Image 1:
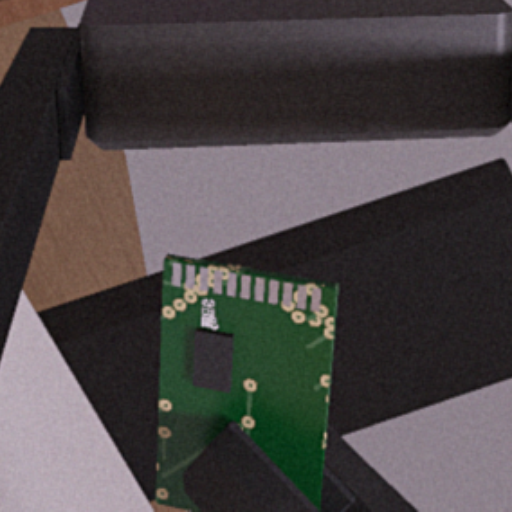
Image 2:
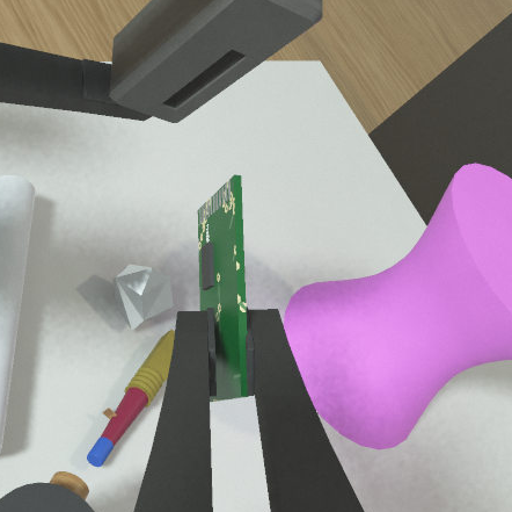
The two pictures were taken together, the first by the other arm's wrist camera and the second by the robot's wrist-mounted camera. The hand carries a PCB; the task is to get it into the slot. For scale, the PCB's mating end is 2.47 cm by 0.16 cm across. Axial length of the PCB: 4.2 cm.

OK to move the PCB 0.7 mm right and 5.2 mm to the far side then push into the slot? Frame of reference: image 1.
Not yet. That move goes the wrong way. Swing the PCB's tail end 4° right and 6° to the near side, pivoting on its tip. Roll it 17° clockwise, as seen from its tail end. Move the PCB 0.7 mm right and 5.2 mm to the near side. Then push it straight in.

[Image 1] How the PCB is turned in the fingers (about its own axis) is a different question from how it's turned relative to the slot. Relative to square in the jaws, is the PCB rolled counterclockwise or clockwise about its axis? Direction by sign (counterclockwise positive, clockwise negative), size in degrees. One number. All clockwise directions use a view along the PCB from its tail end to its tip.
-17

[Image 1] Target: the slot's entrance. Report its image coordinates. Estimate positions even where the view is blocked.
(252, 117)

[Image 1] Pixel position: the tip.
(250, 270)

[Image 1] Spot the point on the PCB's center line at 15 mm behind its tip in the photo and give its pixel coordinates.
(244, 363)

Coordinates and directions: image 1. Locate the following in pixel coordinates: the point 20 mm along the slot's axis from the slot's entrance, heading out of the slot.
(255, 259)

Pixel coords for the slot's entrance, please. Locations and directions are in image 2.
(201, 82)

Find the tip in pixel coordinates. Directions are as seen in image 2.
(218, 193)

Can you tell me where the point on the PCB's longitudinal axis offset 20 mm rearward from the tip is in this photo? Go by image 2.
(220, 288)

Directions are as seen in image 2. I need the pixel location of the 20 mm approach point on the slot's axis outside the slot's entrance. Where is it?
(199, 168)

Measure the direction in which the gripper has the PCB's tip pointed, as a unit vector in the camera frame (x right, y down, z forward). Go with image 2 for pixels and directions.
[-0.03, -0.98, 0.21]

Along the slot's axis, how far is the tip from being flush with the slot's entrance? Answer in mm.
24.0 mm

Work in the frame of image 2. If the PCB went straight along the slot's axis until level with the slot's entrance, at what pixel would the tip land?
(220, 90)

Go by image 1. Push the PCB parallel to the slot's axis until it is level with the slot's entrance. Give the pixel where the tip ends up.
(247, 105)
